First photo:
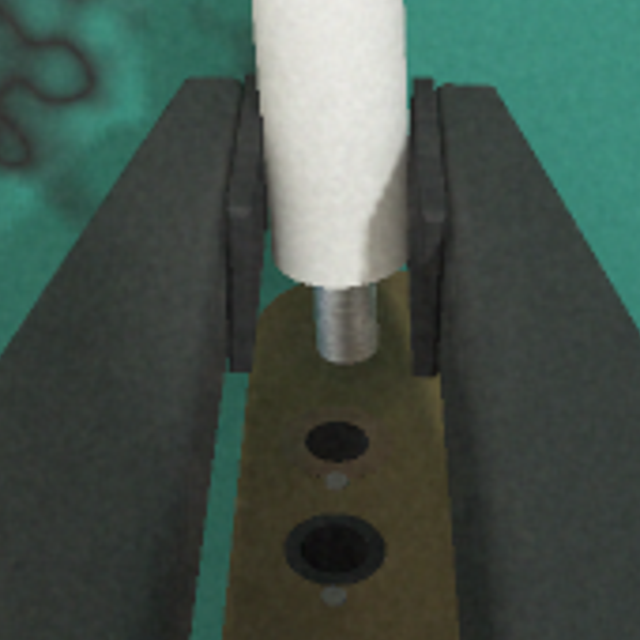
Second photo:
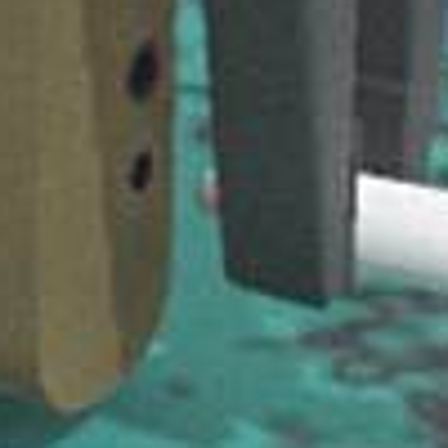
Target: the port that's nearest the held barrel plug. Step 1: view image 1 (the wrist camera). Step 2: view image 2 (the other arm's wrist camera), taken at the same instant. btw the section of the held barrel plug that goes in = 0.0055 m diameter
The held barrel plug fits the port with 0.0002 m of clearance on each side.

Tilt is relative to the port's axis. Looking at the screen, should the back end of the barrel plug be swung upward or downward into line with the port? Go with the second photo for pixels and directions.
downward
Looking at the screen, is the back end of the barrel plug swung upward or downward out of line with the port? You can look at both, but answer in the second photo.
upward
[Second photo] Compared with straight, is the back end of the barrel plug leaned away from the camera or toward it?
Away from the camera
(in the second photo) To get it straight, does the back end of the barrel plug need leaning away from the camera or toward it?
Toward the camera
